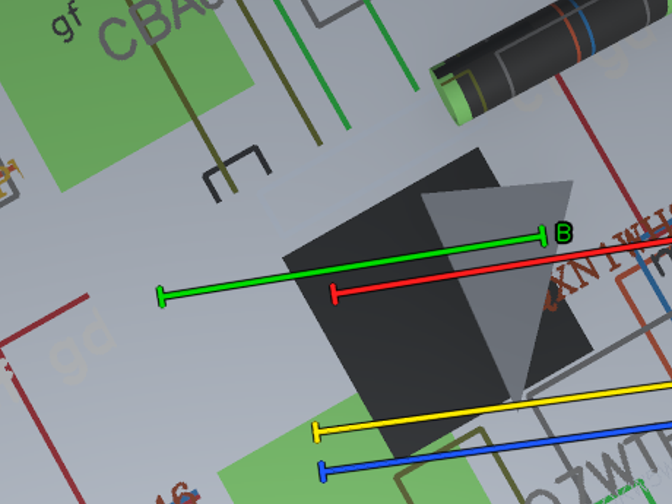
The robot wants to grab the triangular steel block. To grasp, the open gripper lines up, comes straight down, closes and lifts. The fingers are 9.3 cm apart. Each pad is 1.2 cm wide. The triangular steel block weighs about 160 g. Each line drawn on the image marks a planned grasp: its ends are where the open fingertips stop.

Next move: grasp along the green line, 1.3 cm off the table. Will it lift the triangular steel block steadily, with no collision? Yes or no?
No
